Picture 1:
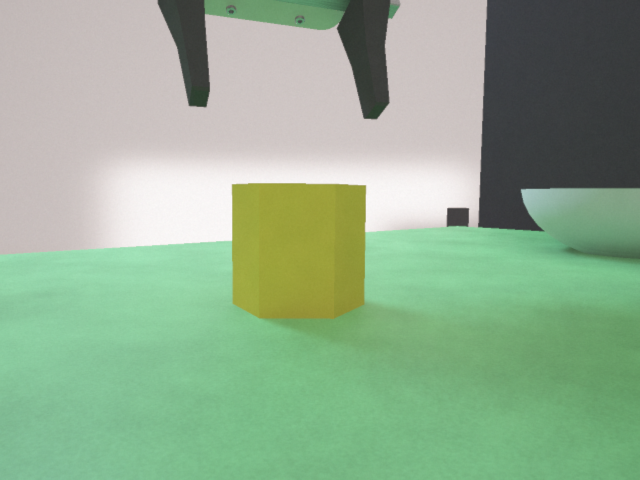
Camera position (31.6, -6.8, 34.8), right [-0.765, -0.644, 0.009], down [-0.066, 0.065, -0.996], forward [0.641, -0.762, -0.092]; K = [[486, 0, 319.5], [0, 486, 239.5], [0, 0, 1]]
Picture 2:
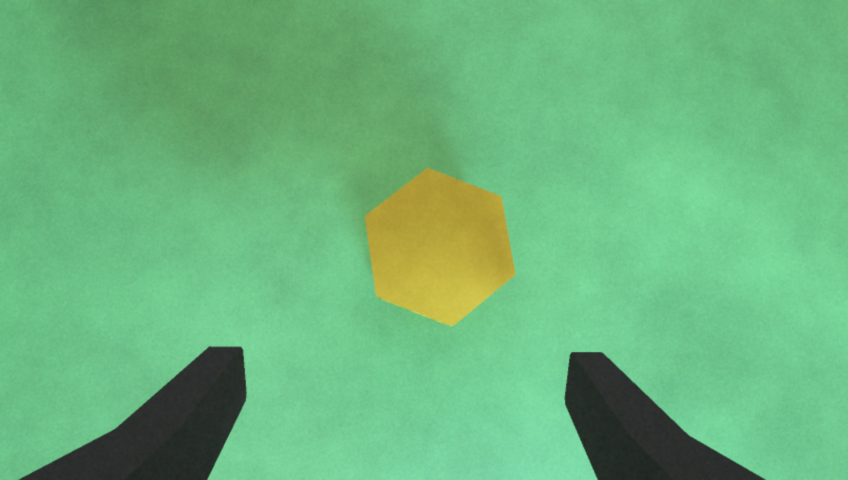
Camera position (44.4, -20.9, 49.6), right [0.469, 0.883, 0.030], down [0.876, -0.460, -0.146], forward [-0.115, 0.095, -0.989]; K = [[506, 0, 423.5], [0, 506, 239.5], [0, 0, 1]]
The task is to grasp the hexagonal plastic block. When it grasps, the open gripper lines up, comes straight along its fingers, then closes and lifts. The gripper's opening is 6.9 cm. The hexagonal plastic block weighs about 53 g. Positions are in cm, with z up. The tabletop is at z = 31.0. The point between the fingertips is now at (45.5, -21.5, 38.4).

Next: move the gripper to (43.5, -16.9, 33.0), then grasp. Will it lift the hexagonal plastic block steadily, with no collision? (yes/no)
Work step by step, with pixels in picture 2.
Open fingertips: (398, 231) and (603, 235)
Their height above the table: 2.0 cm
Way in: a finger hits the hexagonal plastic block at (395, 273).
Answer: no

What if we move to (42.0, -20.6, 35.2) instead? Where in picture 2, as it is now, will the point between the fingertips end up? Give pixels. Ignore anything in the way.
(379, 235)
